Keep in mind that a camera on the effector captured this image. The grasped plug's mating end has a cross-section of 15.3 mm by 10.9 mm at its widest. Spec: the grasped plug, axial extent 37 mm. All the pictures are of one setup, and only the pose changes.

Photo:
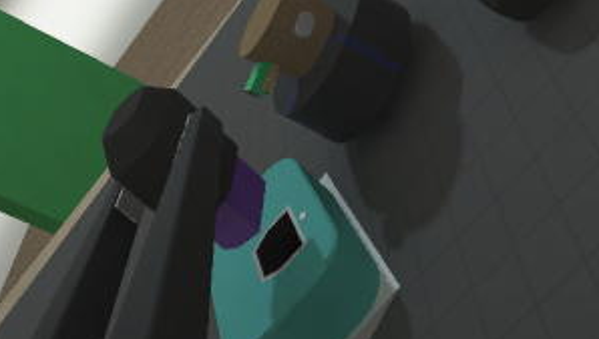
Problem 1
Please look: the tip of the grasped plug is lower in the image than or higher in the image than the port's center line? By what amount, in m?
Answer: 0.0003 m lower

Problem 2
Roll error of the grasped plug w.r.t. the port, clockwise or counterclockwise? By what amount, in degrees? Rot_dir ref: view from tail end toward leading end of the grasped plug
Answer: 22 deg clockwise

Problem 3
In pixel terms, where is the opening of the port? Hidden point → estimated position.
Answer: (277,245)

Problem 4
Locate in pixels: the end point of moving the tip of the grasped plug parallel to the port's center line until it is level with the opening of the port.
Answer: (279,248)

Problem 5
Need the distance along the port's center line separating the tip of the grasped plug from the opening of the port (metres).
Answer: 0.0109

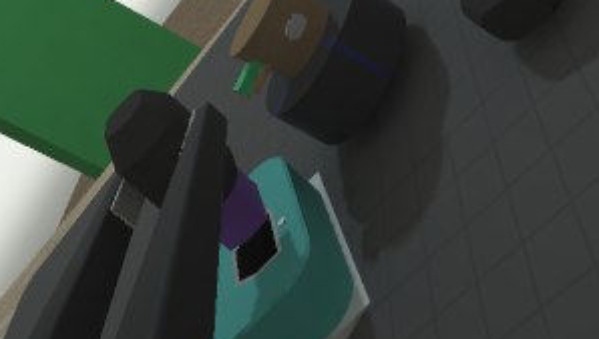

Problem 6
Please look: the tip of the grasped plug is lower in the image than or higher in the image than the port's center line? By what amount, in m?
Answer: 0.0032 m higher

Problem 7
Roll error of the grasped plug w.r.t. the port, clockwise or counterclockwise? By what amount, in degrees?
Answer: 4 deg counterclockwise

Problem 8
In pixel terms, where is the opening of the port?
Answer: (255,249)

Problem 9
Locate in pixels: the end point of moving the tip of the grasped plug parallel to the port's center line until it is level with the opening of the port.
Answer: (271,242)

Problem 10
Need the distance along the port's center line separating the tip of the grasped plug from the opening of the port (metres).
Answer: 0.0083
